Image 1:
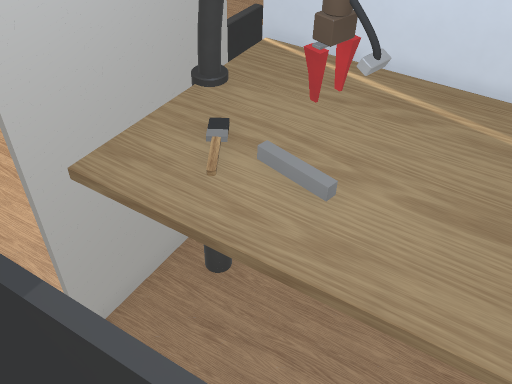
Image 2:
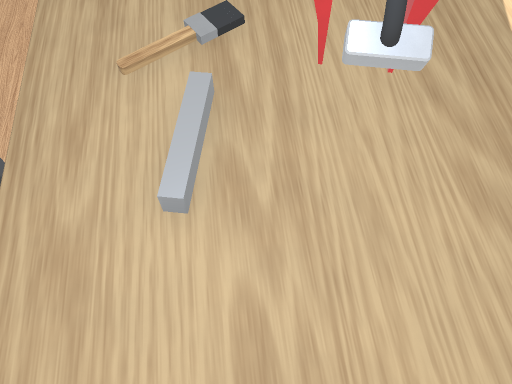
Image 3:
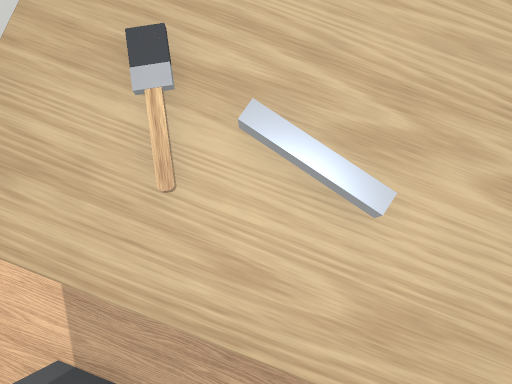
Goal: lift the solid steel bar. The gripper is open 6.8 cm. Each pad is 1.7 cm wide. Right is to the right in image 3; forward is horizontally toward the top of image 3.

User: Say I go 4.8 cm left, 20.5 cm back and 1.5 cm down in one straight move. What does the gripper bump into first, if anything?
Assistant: Nothing
